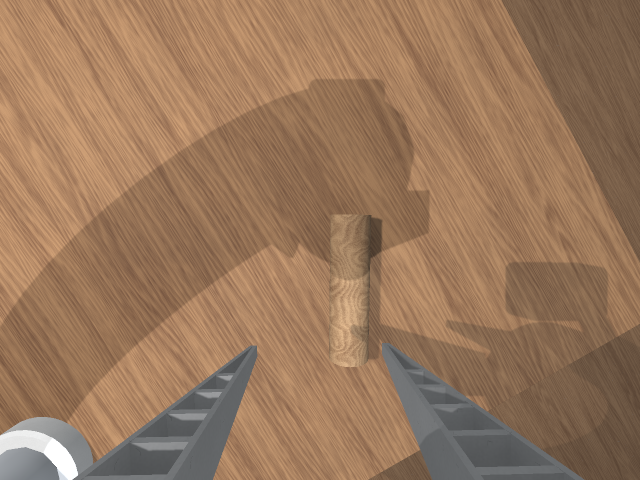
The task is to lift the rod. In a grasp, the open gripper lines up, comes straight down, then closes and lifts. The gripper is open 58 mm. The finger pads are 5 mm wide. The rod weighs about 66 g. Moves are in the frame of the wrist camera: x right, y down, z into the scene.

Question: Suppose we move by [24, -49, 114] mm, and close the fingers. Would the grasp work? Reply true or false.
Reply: true

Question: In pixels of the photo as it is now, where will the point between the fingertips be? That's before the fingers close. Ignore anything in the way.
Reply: [348, 241]

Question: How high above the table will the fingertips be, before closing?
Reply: 13 mm
